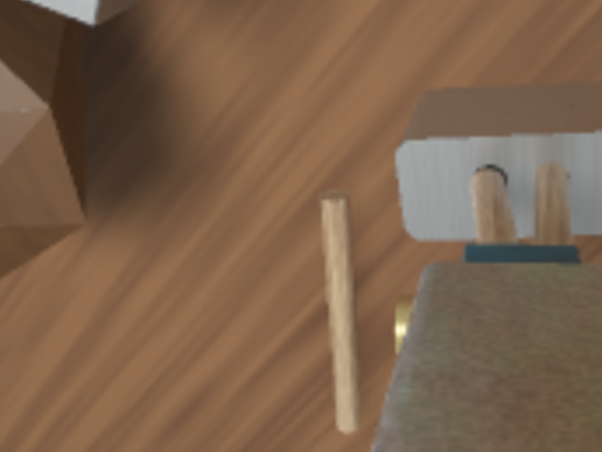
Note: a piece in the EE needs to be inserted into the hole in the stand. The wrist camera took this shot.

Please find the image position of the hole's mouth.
(490, 180)
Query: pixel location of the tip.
(487, 185)
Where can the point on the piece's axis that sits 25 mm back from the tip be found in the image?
(497, 238)
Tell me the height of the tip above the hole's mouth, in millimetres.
3.0 mm
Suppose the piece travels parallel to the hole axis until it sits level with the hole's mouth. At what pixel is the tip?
(488, 178)
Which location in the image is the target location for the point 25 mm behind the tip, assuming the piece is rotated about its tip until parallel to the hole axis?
(479, 250)
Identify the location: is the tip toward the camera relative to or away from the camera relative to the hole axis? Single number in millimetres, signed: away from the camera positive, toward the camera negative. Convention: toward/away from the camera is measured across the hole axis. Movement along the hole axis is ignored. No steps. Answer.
-0.5
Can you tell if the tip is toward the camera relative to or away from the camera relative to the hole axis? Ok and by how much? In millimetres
Toward, 0.5 mm
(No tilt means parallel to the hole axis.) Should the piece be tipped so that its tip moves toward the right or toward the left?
Its tip should move toward the right.
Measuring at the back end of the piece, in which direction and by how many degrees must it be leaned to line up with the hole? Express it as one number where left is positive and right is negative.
+6°
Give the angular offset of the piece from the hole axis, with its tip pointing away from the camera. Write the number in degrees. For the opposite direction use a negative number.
6
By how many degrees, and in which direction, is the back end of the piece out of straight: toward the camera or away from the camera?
6°, toward the camera
